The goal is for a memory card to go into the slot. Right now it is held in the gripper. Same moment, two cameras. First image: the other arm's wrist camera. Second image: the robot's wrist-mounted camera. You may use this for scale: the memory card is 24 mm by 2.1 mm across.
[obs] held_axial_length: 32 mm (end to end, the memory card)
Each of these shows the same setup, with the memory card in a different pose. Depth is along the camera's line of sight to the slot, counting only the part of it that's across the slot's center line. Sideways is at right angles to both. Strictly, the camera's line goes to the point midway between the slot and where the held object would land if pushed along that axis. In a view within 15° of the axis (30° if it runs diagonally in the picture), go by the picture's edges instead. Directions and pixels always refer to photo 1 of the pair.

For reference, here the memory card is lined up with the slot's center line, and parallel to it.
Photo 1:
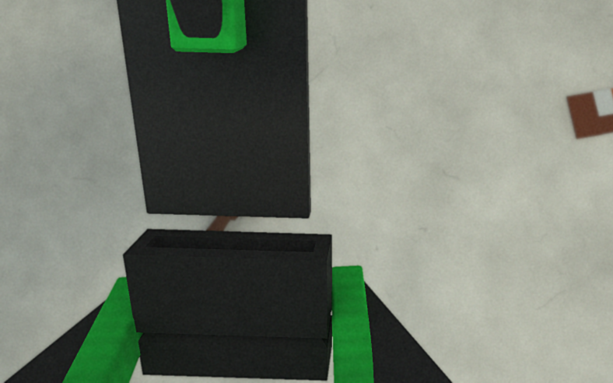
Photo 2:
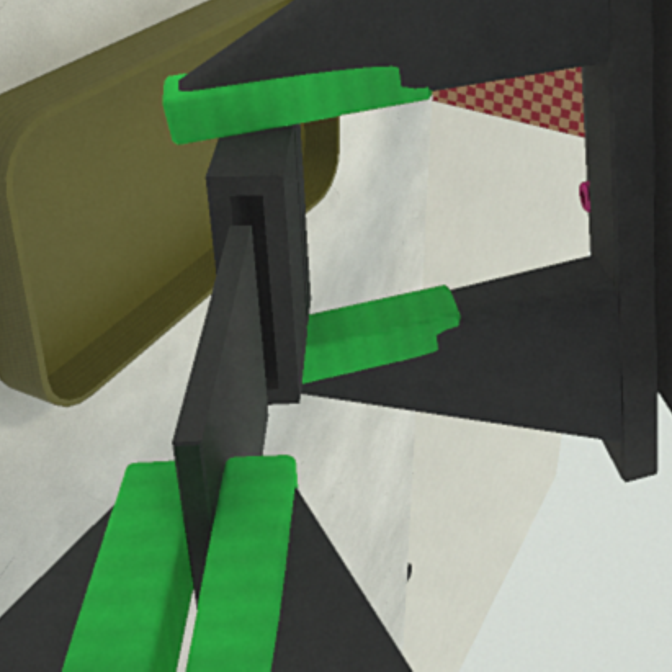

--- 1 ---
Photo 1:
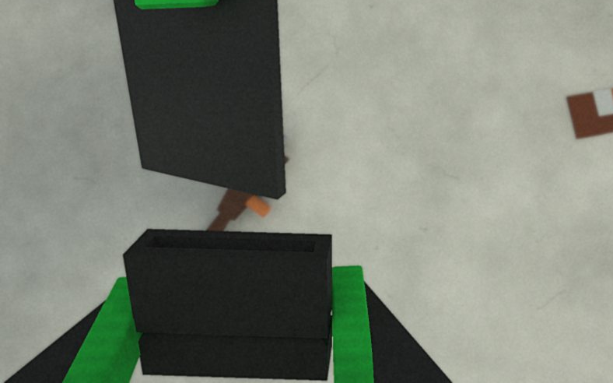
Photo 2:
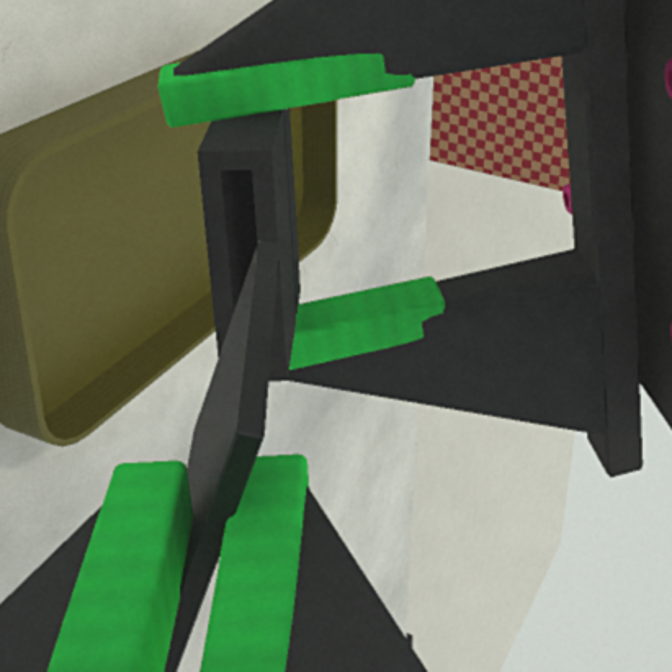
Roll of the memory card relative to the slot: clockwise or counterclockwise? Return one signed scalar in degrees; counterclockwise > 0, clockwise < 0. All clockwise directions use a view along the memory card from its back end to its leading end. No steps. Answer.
-21

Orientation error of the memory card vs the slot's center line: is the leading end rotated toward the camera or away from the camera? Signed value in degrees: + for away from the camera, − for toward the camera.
3

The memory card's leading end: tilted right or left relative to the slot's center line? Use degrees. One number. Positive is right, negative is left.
1
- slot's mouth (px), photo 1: (232, 243)
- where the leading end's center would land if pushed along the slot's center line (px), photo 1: (216, 243)

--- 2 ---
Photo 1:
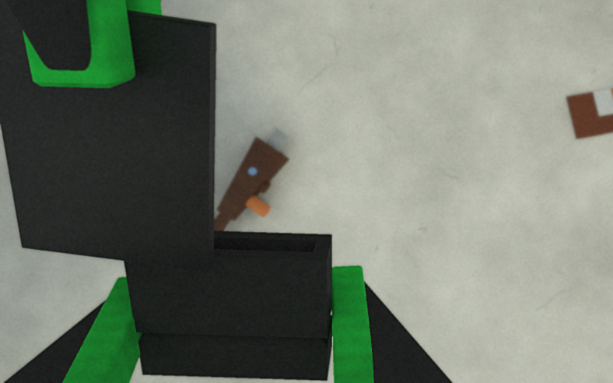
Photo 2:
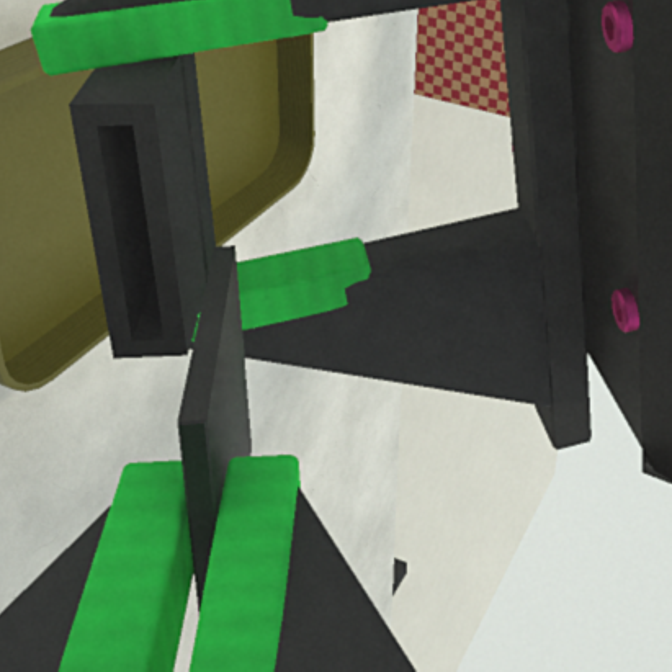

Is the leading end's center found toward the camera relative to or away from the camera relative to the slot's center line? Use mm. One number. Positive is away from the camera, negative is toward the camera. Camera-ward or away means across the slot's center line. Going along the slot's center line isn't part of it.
-3.6

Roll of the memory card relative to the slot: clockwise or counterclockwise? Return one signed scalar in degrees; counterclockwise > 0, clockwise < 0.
0

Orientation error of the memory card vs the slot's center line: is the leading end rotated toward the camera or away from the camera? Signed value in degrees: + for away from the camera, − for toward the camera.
6

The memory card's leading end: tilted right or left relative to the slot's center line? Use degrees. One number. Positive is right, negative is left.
-4
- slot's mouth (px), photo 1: (232, 243)
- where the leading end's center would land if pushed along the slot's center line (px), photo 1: (123, 277)

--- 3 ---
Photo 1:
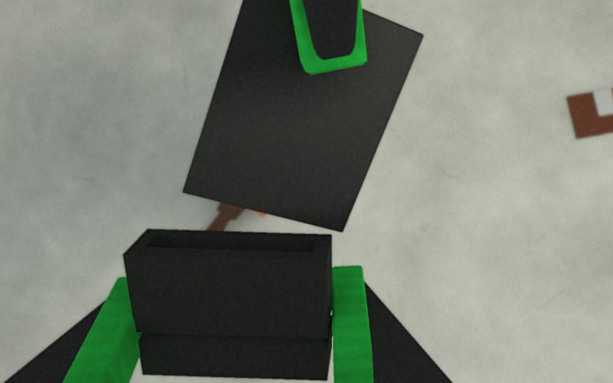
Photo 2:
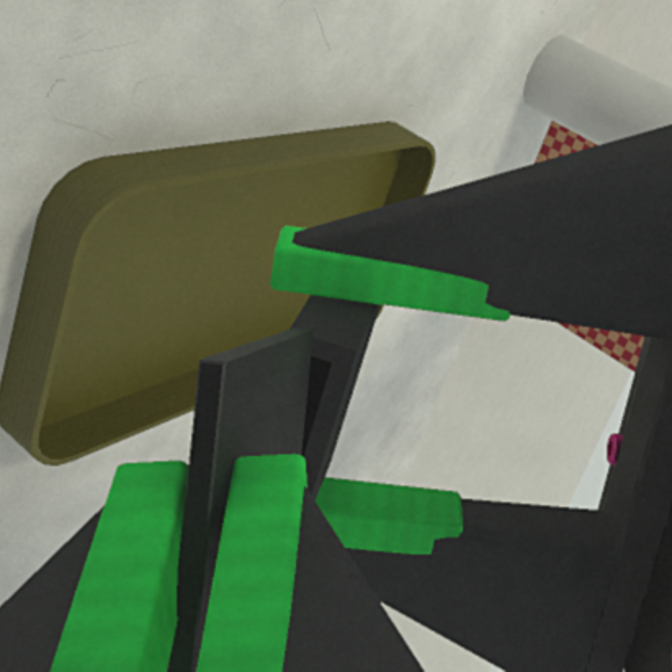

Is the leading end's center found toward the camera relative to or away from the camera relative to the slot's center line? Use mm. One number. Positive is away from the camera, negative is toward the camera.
-2.1

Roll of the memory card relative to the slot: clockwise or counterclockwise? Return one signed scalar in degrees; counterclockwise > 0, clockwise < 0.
14

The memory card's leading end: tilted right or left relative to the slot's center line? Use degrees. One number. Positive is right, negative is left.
-21
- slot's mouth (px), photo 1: (232, 243)
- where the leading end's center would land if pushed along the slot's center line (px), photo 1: (268, 246)
